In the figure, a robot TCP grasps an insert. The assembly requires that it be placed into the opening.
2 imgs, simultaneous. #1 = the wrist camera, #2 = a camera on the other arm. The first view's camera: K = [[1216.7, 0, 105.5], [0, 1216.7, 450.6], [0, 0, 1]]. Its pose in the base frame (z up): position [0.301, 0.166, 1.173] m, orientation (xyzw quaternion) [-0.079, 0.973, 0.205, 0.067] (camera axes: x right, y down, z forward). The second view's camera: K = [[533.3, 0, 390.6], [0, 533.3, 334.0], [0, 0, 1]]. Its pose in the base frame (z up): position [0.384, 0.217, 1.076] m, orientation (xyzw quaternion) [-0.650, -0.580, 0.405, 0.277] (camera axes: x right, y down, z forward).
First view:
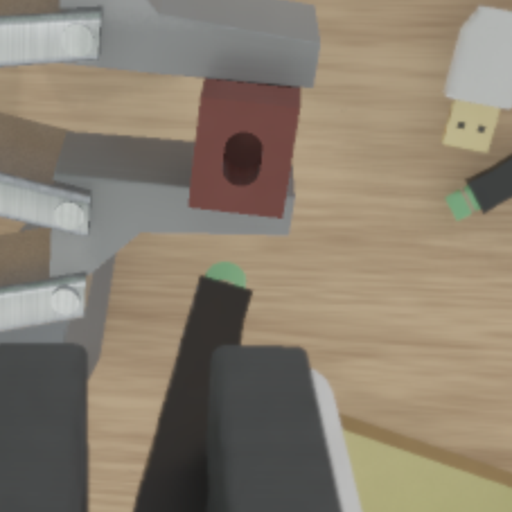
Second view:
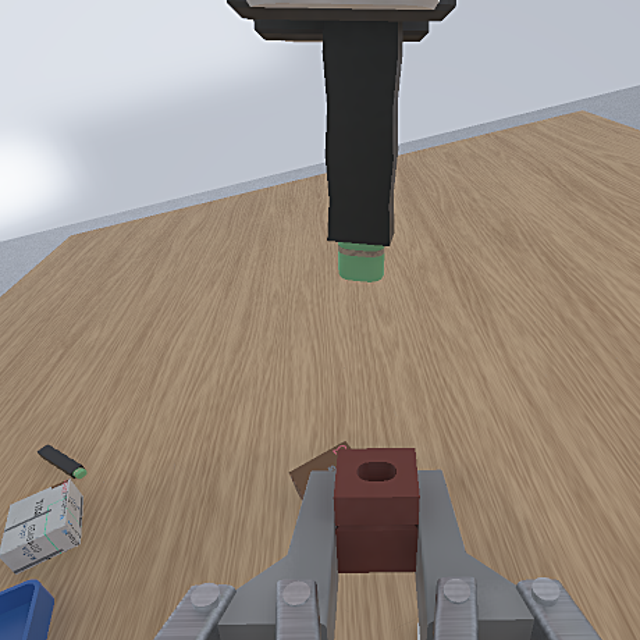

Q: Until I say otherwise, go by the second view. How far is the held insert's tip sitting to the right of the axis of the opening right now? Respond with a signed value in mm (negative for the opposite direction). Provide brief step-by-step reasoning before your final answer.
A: Tip at (361, 275), opening at (376, 471)
Gap along the axis ≈ 43.5 mm
Pushed straight in, it lands at (364, 472)
Its miss has a component of 12.0 px to the left
Scale that way ≈ 4.9 px/mm
Offset = 12.0 / 4.9 = 2.4 mm
Final answer: -2.4
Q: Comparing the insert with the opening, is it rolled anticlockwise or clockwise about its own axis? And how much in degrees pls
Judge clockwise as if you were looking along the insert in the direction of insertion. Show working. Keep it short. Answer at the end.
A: Across its tip, its midline runs from (339, 273) to (383, 277)
Matched to the opening, that would run from (338, 274) to (383, 275)
So it's rolled about 9° clockwise
Final answer: 9° clockwise
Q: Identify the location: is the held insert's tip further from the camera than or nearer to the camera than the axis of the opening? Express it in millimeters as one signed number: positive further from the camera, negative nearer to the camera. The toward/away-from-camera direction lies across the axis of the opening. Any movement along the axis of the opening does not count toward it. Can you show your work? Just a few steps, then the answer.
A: The second view: tip at (361, 275), opening at (376, 471)
The first view: tip at (222, 289), opening at (242, 159)
Let g be the gap along the axis, d the offset away from the second view's camera, and s the offset to the right in the second view
s ≈ -2.4 mm
In the second view it looks 31.2 mm out along the axis: 0.72 g + 0.69 d + 0.01 s = 31.2
In the first view it looks -0.3 mm across the axis (right is positive): 1.0 d + 0.01 s = -0.3
Solving: g = 43.6 mm, d = -0.3 mm
Final answer: -0.3
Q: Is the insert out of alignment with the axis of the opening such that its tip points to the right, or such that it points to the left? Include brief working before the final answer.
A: Tip at (361, 275)
30 mm back along its center line: (363, 72)
If it were straight, that would be at (357, 71)
The difference has a component of 6.2 px to the right
At about 7.43 px/mm, that's 6.2 / 7.43 = 0.8 mm
Its back end leans asin(0.8 / 30) = 2° that way, so its tip points to the left
Final answer: left
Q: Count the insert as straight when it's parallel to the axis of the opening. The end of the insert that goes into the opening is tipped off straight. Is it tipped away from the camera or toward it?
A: away
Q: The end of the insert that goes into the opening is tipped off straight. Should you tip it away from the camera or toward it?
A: toward
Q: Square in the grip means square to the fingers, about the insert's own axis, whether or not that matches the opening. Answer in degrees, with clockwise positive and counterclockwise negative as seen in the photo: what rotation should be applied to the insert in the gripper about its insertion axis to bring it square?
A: -12°
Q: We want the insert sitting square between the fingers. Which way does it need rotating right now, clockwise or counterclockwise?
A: It needs rotating counterclockwise, by 12°.
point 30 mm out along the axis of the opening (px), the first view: (229, 254)
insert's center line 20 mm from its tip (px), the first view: (197, 387)
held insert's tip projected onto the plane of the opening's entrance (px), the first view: (242, 142)
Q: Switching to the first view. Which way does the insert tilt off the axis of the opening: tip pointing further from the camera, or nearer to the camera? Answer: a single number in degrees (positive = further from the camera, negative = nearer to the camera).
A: -2
